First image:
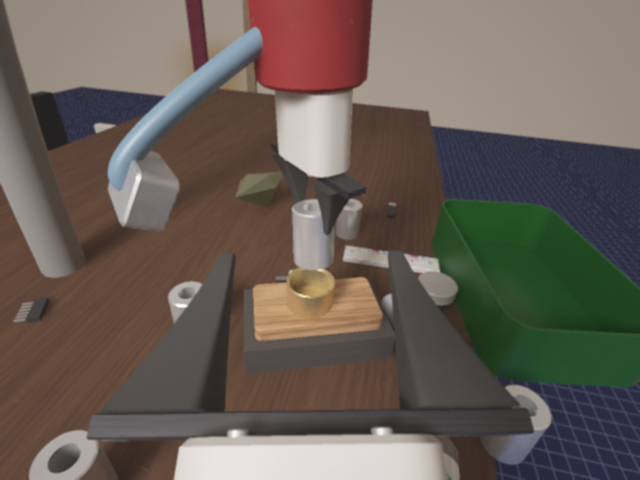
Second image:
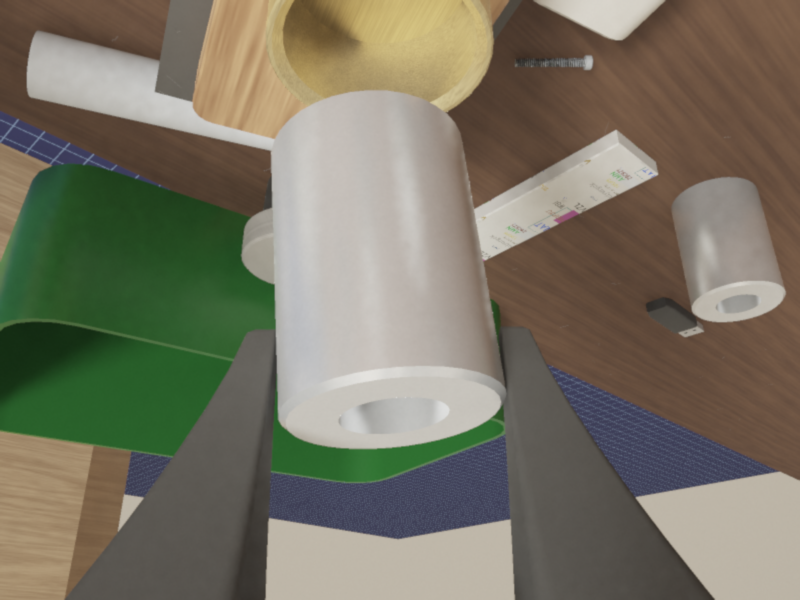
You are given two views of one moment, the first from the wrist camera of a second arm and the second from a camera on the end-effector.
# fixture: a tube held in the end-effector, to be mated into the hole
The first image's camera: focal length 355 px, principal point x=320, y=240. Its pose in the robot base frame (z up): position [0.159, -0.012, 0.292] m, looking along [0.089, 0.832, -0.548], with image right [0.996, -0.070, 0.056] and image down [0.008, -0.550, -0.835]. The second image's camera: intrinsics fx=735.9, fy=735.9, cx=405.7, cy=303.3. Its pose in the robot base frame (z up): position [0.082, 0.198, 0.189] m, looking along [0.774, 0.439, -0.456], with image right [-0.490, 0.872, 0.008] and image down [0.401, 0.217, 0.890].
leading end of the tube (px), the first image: x=313, y=259
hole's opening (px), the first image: x=310, y=280
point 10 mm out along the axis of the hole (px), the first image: x=311, y=272
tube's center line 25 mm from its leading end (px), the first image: x=313, y=234
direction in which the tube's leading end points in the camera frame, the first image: [-0.01, 0.88, 0.48]
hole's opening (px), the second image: x=379, y=53
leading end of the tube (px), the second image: x=367, y=158
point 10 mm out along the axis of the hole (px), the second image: x=379, y=90
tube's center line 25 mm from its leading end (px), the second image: x=379, y=273
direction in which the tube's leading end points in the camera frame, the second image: [-0.10, -0.89, 0.45]
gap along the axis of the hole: 0.0264 m
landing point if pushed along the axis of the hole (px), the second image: x=369, y=55
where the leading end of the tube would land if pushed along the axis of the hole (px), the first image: x=312, y=281
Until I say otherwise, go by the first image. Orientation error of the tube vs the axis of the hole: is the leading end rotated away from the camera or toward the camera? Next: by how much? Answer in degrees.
5 deg toward
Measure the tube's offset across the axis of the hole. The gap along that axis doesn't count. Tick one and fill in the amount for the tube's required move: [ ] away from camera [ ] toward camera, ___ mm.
Away from camera, 1.4 mm
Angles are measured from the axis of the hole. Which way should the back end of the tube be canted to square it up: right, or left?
It should be canted right.
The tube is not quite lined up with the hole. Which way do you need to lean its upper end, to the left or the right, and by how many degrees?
To the right, 3°
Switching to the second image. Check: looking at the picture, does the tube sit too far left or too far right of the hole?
Too far left
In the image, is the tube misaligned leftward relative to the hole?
Yes
